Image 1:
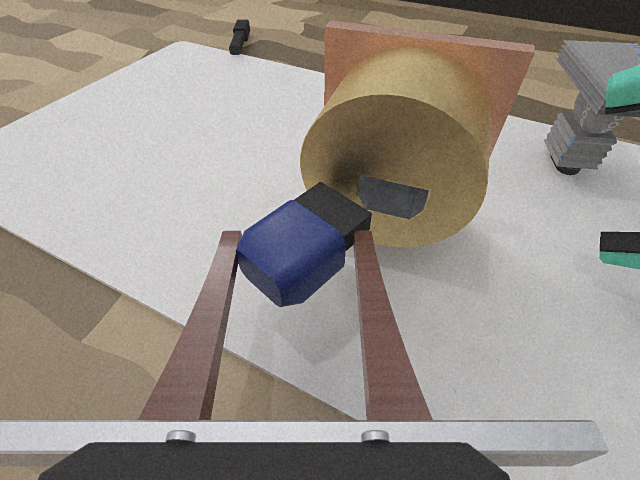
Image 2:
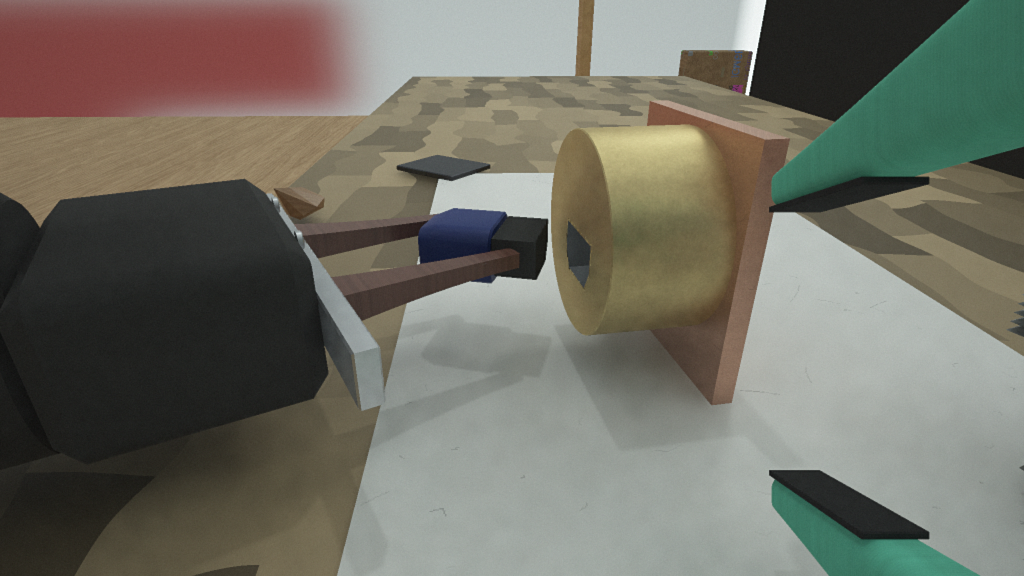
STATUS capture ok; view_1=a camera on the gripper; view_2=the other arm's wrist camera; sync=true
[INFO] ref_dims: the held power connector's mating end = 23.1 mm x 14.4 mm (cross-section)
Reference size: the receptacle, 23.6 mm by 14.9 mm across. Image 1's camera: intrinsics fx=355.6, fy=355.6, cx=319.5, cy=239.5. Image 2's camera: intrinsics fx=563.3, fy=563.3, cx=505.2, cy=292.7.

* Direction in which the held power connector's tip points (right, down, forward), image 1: [0.69, -0.55, 0.47]
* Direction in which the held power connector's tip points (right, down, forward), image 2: [0.97, 0.10, -0.22]
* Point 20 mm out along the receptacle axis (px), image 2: (514, 259)
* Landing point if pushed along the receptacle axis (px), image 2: (564, 249)
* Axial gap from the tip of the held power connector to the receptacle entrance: 7.7 mm
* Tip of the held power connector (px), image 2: (541, 250)
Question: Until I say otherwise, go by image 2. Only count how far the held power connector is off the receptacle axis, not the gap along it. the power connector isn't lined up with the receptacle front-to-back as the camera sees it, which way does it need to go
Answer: forward, toward the camera
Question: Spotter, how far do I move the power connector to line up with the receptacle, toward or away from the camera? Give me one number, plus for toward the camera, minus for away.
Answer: +14.6 mm
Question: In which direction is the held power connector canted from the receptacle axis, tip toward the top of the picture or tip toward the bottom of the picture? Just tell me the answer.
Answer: Down
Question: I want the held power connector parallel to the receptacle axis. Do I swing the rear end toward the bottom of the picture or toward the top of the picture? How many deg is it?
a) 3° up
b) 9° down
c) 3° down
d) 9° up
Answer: b
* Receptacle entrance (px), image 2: (577, 255)
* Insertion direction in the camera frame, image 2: [0.98, -0.08, 0.16]
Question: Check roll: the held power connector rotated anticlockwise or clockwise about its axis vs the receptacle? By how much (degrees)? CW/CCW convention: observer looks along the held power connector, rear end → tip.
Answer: 0°
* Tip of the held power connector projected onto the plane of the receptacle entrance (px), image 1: (350, 197)
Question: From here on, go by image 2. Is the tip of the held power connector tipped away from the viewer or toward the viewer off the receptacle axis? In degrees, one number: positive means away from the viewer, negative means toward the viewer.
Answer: -23
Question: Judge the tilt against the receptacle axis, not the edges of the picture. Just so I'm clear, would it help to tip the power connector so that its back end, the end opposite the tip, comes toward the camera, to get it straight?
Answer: Yes
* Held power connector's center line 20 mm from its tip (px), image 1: (304, 242)
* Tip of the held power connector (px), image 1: (344, 211)
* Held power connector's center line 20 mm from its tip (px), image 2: (484, 245)
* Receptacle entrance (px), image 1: (390, 199)
